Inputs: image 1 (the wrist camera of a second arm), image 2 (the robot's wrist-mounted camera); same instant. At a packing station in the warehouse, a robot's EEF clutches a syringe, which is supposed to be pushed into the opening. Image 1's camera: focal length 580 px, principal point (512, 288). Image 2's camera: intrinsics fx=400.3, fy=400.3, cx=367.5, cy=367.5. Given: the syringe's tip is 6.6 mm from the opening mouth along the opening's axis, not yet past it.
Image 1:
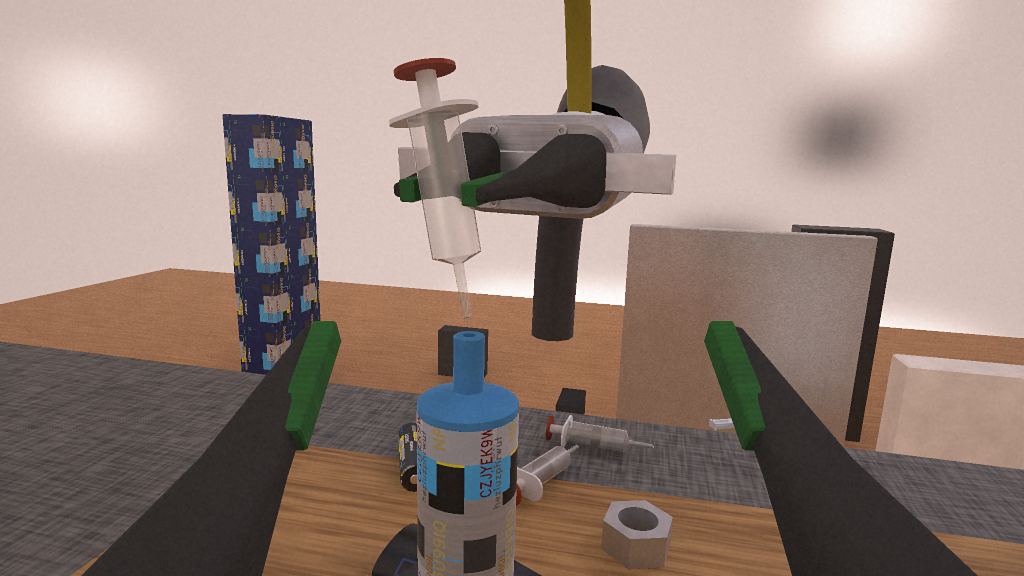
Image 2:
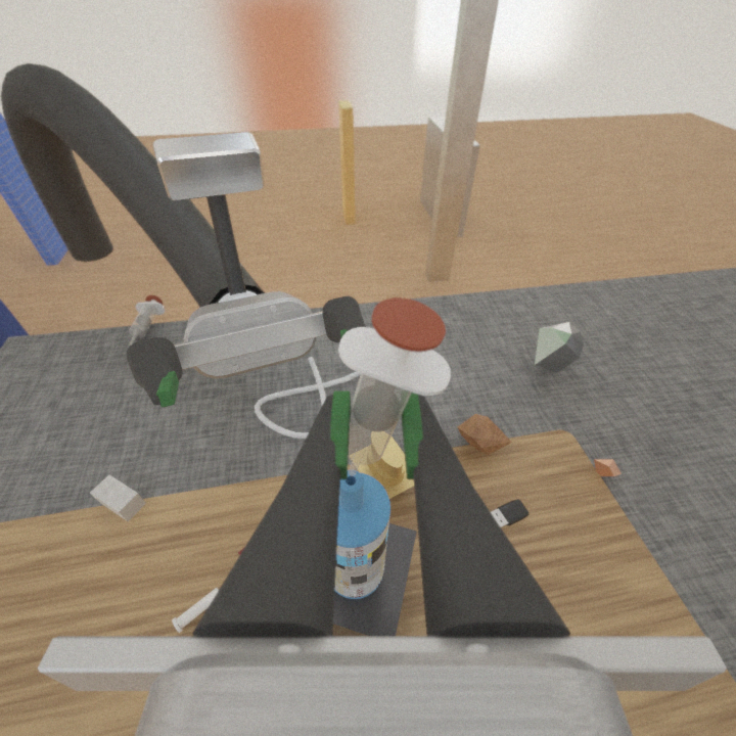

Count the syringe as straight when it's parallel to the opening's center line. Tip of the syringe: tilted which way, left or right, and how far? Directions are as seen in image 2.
12° to the left
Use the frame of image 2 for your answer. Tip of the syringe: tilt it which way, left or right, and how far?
12° to the right
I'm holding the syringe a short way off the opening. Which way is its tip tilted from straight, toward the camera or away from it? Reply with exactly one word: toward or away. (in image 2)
away
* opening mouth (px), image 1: (469, 335)
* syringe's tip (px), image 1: (467, 317)
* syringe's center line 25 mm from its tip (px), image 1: (455, 249)
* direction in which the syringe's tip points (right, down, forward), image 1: [0.16, 0.98, 0.12]
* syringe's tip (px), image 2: (352, 472)
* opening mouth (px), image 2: (350, 480)
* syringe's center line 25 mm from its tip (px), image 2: (363, 441)
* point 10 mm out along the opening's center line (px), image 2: (350, 469)
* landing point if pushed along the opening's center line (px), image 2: (352, 480)
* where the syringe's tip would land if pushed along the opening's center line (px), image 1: (467, 335)
